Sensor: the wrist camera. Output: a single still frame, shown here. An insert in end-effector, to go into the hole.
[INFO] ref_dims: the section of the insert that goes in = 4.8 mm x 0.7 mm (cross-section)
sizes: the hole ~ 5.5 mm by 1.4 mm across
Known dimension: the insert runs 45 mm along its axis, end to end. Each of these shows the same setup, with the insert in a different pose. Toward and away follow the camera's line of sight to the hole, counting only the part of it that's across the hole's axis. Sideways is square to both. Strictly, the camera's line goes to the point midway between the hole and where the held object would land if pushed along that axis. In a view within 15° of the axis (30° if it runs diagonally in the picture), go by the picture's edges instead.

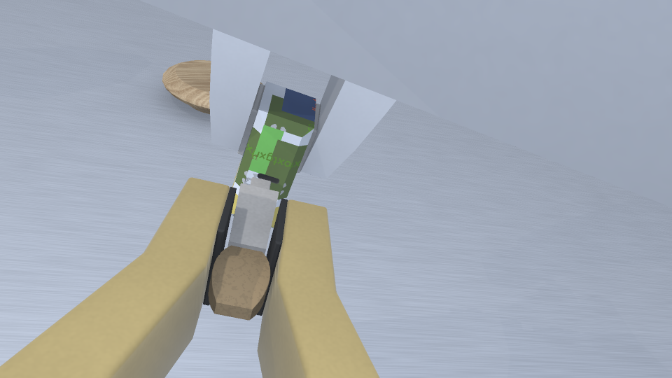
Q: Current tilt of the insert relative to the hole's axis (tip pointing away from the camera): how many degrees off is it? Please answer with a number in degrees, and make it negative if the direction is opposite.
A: 0.0
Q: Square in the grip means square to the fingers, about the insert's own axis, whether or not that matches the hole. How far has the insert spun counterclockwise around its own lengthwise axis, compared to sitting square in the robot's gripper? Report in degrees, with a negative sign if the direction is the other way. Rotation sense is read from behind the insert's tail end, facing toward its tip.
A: 0.0
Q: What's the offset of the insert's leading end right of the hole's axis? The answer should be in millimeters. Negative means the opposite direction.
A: -2
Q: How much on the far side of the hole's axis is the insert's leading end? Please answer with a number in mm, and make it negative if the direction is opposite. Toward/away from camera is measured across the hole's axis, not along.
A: 0
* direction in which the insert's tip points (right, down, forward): [0.01, -0.53, 0.85]

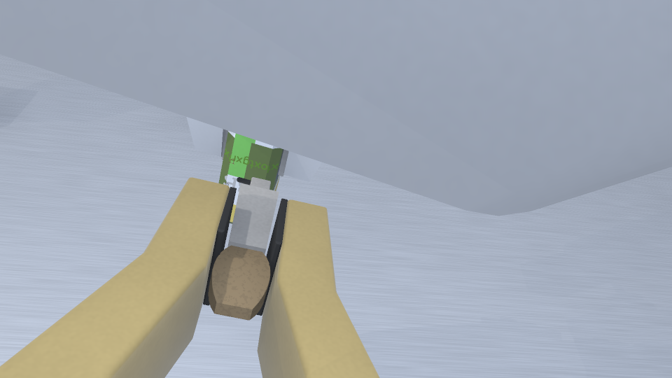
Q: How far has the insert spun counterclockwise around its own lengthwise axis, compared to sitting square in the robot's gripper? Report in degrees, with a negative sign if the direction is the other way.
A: 0.0
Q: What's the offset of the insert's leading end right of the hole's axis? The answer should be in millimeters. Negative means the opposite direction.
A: +3
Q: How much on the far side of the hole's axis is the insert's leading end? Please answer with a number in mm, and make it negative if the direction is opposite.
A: -4
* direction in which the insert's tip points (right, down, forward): [0.01, -0.53, 0.85]
